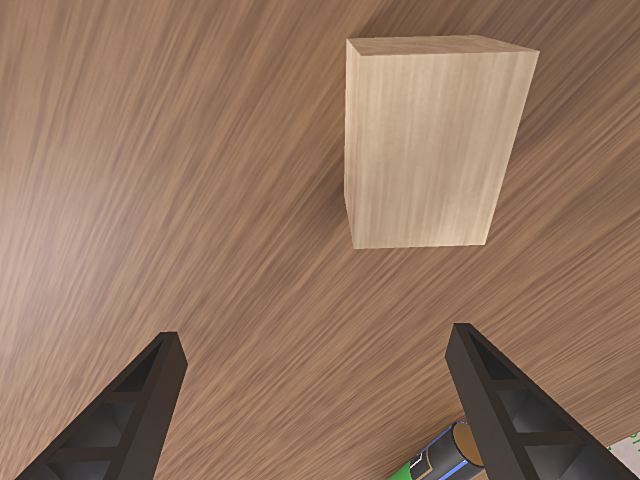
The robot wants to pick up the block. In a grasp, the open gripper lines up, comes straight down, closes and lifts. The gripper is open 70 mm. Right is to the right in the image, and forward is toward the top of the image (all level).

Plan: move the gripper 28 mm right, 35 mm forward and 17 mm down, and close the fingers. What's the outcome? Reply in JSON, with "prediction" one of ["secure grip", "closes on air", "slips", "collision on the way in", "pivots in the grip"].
{"prediction": "secure grip"}
